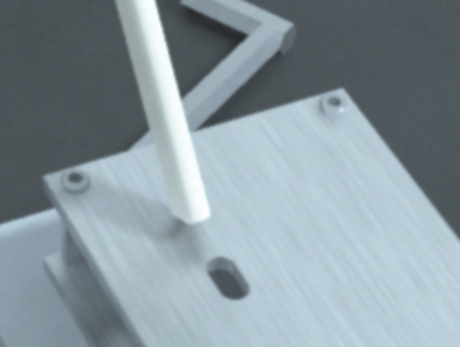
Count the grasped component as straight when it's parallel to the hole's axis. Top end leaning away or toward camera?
away
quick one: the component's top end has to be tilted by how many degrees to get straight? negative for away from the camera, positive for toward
+26°
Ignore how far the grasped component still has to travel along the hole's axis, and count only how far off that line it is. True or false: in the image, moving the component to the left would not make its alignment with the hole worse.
False
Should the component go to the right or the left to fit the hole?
It should go to the right.
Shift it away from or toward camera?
Toward
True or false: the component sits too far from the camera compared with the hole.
True
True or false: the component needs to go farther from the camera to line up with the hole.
False
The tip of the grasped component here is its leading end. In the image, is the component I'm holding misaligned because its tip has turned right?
Yes
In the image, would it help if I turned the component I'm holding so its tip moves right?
No
